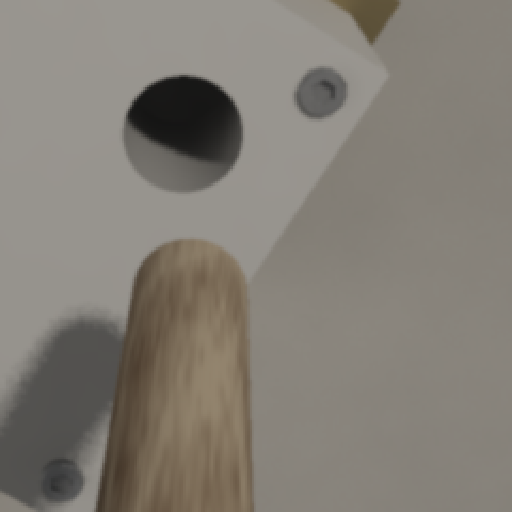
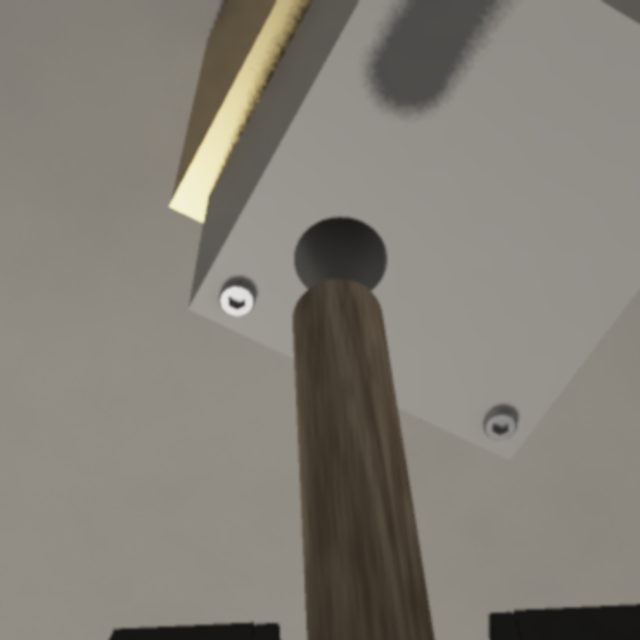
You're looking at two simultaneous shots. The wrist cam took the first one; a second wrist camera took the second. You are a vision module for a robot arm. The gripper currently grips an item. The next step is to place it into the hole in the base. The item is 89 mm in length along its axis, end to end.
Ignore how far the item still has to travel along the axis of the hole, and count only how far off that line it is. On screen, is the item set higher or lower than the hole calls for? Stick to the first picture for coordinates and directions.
lower
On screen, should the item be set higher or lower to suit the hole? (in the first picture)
higher
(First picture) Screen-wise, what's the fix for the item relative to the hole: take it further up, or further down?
Take it further up on the screen.
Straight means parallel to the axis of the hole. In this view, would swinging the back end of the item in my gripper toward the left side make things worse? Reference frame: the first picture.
Yes
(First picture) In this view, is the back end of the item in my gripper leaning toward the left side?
Yes
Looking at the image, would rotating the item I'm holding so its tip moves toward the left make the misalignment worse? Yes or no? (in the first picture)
No
